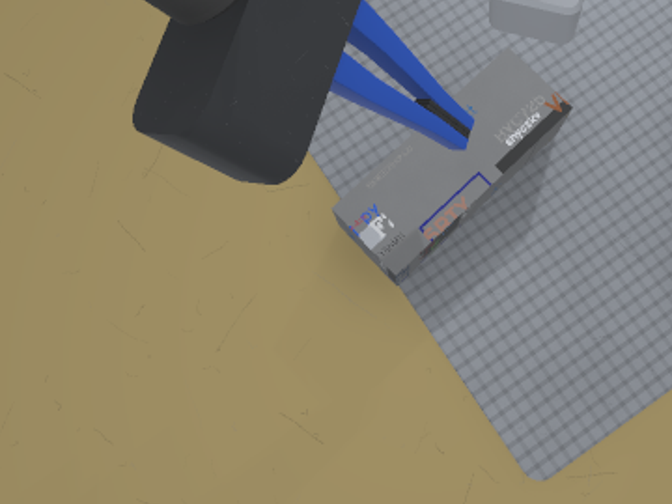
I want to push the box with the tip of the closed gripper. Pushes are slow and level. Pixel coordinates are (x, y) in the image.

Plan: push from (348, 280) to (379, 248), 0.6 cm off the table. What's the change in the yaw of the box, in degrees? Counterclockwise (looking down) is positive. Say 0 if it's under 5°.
0
